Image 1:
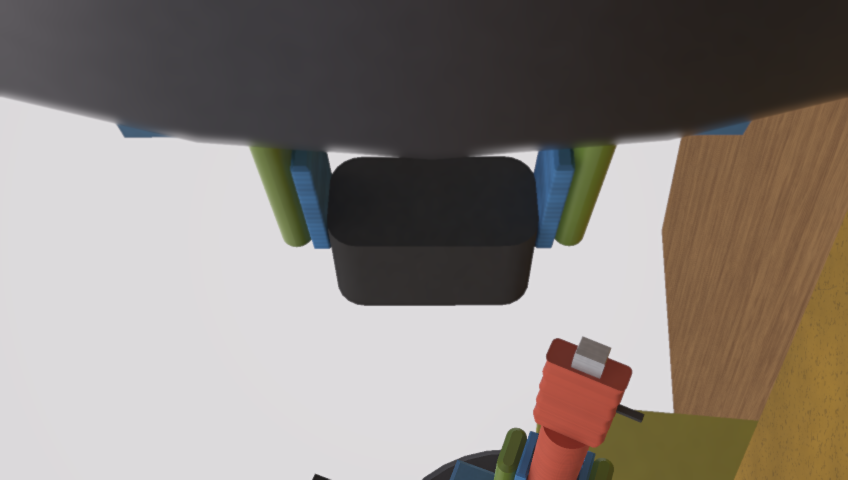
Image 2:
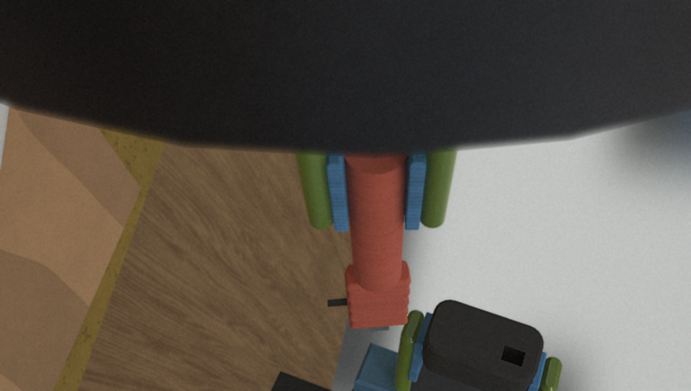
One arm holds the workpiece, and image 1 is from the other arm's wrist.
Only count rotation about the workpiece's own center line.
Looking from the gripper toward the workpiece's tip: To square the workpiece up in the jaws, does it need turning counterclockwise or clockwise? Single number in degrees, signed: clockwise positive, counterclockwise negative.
4.4
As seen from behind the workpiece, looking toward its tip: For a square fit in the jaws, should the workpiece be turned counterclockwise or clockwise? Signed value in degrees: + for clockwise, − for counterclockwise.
4.4
